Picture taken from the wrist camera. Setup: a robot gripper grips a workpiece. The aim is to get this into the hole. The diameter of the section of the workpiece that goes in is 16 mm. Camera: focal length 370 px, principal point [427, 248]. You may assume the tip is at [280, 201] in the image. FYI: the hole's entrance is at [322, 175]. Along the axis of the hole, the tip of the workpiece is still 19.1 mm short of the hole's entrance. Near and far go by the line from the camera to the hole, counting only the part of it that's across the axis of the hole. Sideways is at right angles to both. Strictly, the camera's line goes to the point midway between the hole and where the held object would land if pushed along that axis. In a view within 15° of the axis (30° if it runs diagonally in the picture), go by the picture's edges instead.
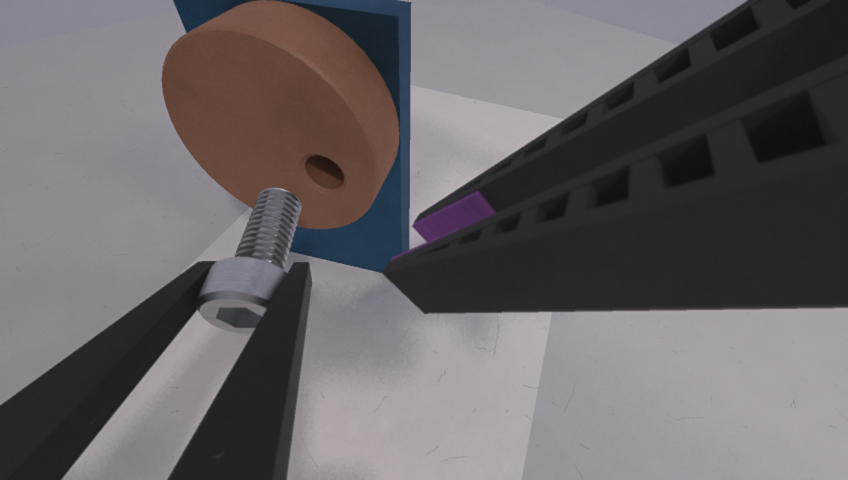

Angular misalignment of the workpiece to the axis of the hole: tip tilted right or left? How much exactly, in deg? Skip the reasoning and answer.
13° left
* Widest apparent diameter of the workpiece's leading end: 42 px
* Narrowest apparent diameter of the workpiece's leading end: 26 px
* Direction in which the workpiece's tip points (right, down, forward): [-0.01, -0.78, 0.63]
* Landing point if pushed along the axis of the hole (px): [304, 171]
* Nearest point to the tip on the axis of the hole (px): [300, 206]
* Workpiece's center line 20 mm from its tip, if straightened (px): [251, 239]
